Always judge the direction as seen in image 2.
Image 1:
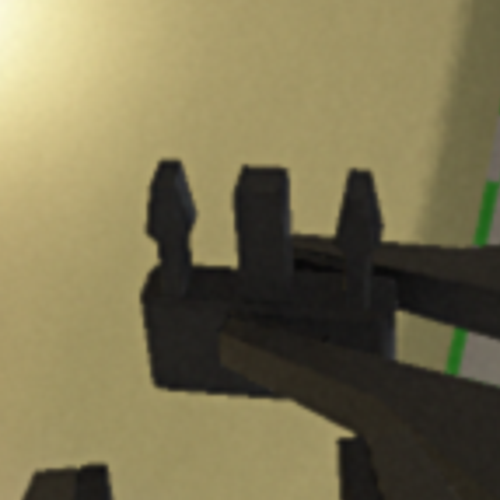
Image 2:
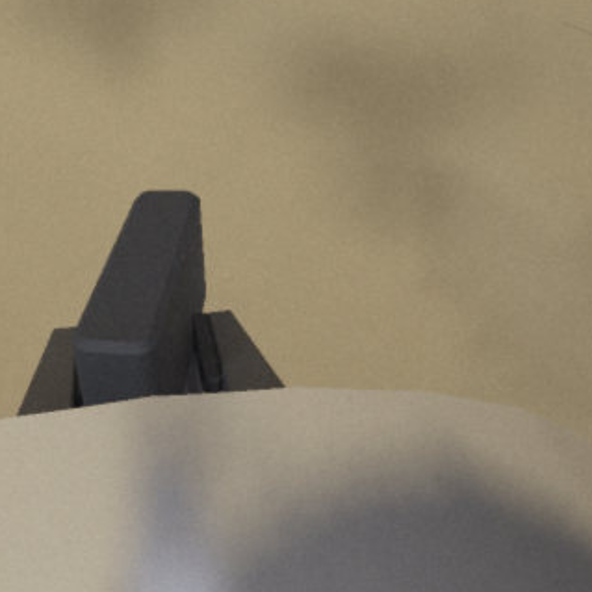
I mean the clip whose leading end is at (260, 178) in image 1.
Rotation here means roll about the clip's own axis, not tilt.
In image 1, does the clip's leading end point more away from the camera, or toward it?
Toward
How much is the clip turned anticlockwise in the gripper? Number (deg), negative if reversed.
-16
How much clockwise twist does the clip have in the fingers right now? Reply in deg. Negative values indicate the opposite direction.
+16
